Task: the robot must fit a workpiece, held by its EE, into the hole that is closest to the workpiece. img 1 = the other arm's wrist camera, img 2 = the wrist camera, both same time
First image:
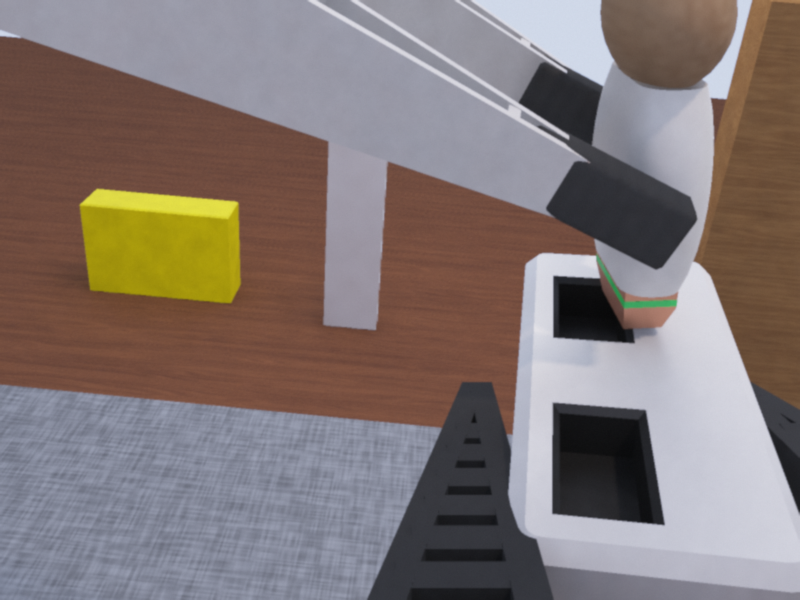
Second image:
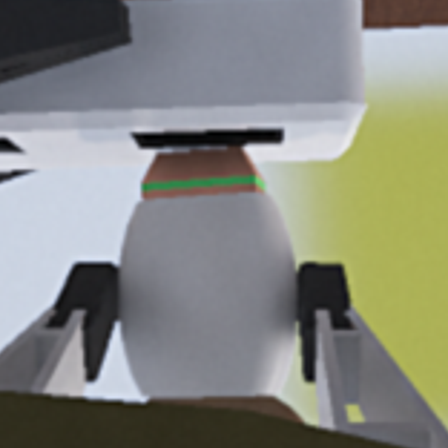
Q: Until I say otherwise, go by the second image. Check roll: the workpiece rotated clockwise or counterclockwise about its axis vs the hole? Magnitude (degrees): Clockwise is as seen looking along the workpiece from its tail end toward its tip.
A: 11° counterclockwise
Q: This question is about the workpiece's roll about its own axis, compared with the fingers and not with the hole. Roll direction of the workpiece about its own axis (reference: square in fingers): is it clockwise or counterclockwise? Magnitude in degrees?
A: 11° counterclockwise
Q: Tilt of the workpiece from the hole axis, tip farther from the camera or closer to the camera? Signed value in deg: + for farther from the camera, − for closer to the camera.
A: 1
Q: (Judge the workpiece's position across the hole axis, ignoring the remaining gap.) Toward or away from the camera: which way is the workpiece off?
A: Away from the camera
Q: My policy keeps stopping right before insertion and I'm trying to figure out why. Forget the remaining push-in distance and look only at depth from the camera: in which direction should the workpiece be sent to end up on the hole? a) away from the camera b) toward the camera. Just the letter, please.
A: b
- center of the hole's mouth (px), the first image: [591, 306]
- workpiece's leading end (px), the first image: [630, 308]
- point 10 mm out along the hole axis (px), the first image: [597, 245]
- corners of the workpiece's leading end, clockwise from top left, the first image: [602, 290], [637, 289], [661, 327], [623, 328]
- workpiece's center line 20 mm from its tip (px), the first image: [645, 178]
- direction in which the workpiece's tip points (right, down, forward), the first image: [0.03, 0.89, 0.46]
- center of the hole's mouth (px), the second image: [209, 138]
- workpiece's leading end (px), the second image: [202, 153]
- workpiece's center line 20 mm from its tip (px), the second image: [207, 294]
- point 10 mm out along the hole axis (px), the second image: [211, 212]
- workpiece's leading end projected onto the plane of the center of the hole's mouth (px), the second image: [202, 147]
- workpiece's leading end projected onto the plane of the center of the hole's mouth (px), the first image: [630, 313]
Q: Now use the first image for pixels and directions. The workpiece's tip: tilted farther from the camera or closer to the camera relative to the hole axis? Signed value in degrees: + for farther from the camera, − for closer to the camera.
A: 0
